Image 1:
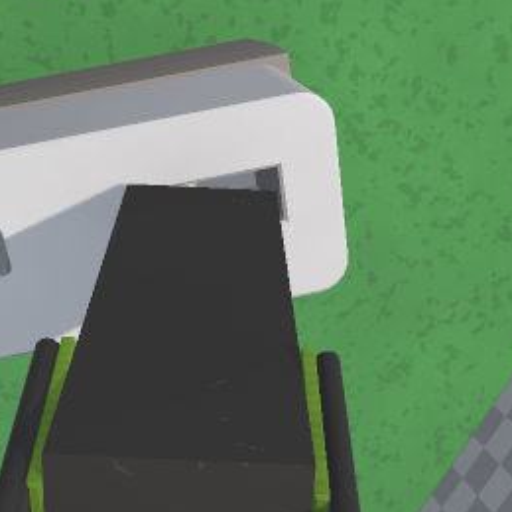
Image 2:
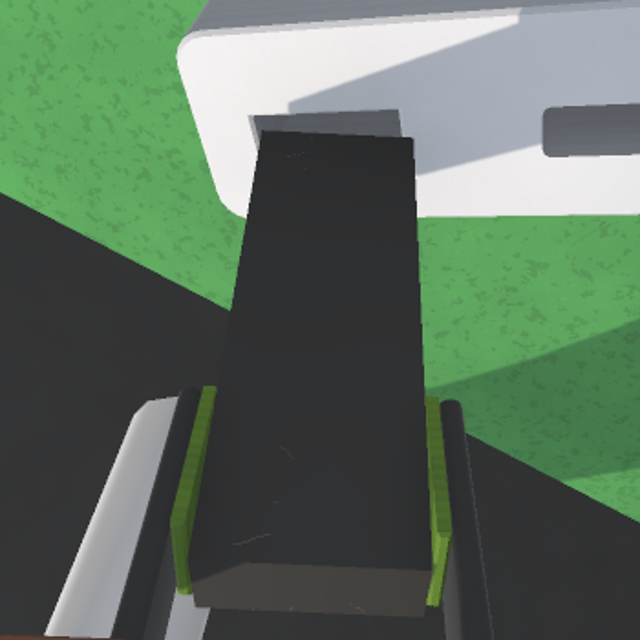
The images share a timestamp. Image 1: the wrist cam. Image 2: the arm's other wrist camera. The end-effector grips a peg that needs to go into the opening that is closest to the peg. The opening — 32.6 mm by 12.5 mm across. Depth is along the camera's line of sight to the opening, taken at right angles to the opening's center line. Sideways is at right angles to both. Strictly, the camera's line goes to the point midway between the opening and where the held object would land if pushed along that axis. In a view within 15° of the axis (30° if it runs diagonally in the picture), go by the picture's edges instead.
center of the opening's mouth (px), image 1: (210, 208)
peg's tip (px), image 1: (200, 213)
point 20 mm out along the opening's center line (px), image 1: (226, 235)
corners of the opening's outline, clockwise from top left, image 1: (133, 195), (278, 167), (285, 220), (144, 249)
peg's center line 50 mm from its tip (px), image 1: (193, 306)
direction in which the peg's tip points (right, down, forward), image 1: [0.01, -0.48, 0.88]
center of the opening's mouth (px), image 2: (328, 140)
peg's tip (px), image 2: (336, 159)
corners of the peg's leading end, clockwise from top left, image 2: (261, 130), (413, 137), (408, 186), (263, 179)
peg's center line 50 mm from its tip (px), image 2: (327, 311)
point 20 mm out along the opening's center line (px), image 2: (307, 194)
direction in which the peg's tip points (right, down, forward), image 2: [0.03, -0.74, 0.67]
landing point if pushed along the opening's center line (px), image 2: (342, 144)
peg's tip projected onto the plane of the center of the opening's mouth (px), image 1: (197, 206)
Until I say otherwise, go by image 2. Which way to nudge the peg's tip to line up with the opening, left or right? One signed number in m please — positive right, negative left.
-0.0031
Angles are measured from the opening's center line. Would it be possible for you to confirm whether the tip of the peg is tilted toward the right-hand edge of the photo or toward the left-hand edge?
It is tilted toward the left-hand edge.
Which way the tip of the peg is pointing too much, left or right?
It points too much to the left.
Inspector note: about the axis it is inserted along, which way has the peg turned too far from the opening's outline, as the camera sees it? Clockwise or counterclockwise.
clockwise
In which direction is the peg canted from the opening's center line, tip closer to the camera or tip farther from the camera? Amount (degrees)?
farther, 5.5°
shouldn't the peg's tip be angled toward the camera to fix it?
yes
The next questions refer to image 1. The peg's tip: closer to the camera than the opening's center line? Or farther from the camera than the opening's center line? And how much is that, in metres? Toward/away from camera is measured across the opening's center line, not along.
closer, 0.0020 m
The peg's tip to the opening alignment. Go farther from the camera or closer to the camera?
farther
